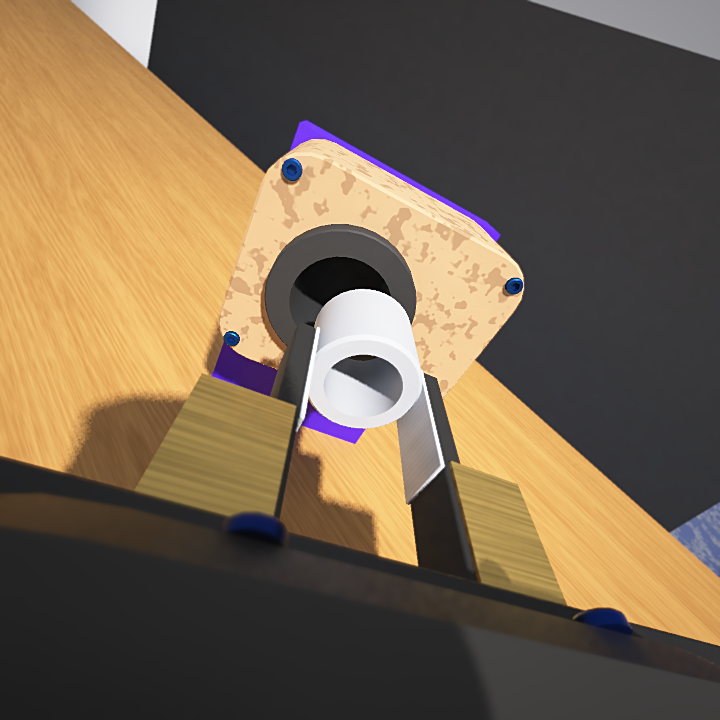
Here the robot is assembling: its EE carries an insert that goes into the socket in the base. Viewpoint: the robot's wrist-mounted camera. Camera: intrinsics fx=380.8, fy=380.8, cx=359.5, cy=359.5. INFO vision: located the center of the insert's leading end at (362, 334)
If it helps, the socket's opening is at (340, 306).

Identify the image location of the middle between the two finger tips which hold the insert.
(360, 368)

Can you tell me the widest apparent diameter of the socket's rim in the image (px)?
103 px

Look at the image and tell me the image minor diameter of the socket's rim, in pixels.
92 px

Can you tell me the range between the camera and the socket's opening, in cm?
10.0 cm

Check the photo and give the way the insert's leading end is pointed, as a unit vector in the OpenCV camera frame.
[0.00, -0.56, 0.83]

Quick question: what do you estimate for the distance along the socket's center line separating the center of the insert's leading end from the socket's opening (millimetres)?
7.8 mm

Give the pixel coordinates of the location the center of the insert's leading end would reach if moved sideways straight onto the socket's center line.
(339, 321)

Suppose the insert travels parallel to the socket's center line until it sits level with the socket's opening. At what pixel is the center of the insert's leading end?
(362, 319)

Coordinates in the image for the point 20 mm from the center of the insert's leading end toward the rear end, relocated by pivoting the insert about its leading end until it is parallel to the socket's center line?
(363, 383)

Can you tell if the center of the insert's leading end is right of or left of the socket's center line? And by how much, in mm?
right, 5.8 mm

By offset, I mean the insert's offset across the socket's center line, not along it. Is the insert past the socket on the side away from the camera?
Yes

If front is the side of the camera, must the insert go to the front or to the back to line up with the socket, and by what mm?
To the front, 3.4 mm.

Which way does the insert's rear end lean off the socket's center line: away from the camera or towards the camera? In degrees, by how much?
0°

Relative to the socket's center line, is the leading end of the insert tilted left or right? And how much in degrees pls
0°
